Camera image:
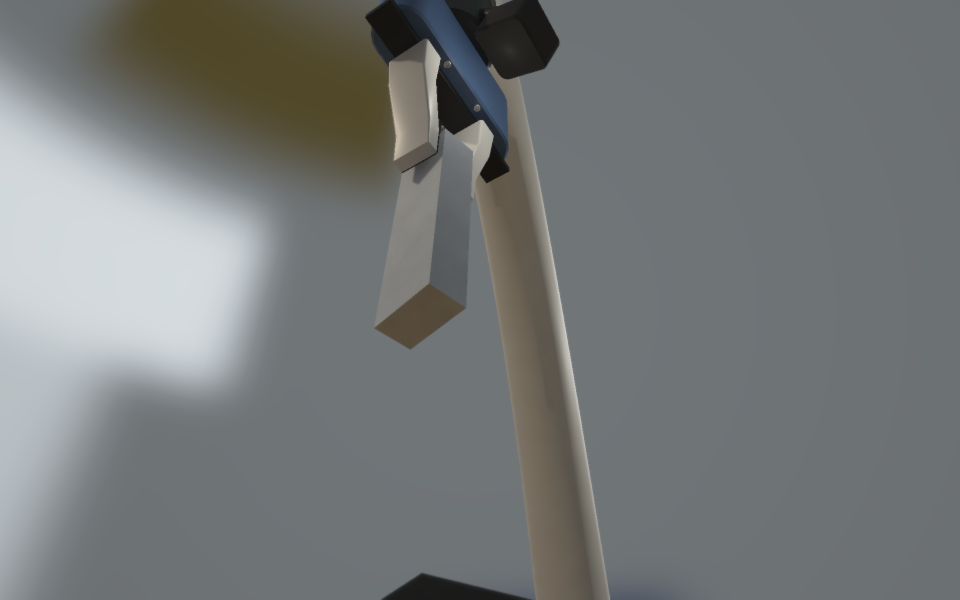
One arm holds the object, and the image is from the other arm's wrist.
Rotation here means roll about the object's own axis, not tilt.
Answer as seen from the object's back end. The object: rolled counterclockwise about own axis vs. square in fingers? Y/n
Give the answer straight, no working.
no
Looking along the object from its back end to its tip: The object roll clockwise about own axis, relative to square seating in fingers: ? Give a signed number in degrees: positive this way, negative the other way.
14
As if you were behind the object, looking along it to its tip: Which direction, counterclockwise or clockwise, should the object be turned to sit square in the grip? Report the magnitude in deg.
counterclockwise, 14°
